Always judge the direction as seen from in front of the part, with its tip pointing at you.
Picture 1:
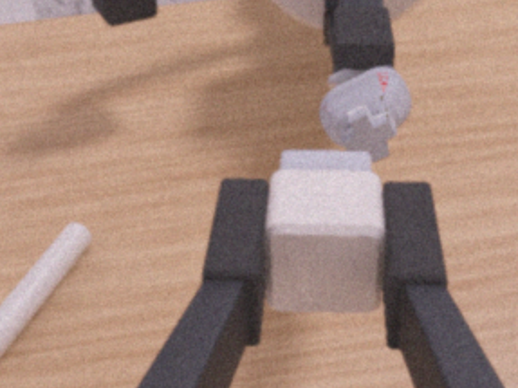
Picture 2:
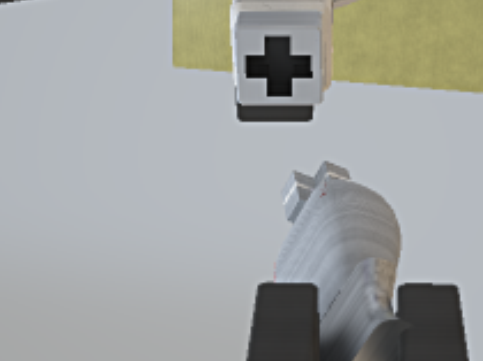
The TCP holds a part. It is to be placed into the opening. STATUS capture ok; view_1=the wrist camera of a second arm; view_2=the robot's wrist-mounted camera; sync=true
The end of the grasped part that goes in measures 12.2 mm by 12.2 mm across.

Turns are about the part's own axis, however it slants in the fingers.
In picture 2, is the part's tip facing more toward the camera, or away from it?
away
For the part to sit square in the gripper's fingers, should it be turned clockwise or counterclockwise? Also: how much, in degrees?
clockwise, 29 degrees
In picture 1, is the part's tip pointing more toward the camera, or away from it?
toward
